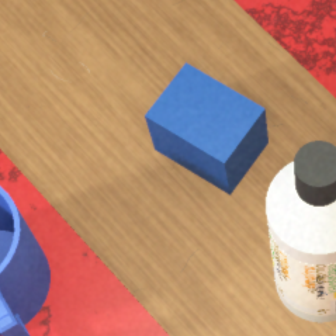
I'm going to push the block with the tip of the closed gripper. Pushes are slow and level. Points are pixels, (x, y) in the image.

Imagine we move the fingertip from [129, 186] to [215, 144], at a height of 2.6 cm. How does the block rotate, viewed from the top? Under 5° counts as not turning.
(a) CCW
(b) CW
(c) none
a
